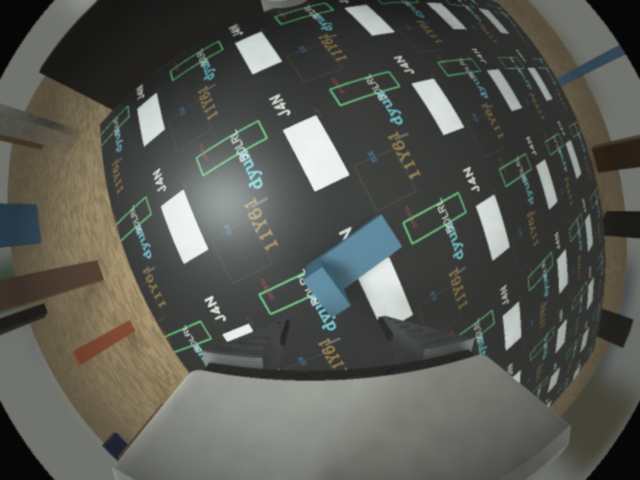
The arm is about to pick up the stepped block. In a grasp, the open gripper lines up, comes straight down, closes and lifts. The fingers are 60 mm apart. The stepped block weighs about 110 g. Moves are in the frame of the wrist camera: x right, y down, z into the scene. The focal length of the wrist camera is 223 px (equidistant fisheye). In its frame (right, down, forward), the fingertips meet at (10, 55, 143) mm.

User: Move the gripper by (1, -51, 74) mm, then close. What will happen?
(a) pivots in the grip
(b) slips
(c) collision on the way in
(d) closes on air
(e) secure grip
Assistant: d
